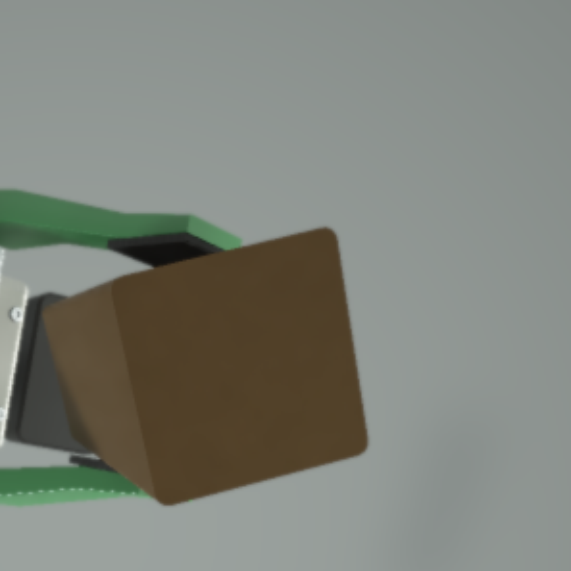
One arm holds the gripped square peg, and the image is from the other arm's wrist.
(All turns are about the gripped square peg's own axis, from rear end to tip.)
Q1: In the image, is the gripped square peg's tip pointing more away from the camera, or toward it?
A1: Toward

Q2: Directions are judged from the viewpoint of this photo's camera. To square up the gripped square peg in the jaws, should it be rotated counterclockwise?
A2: No
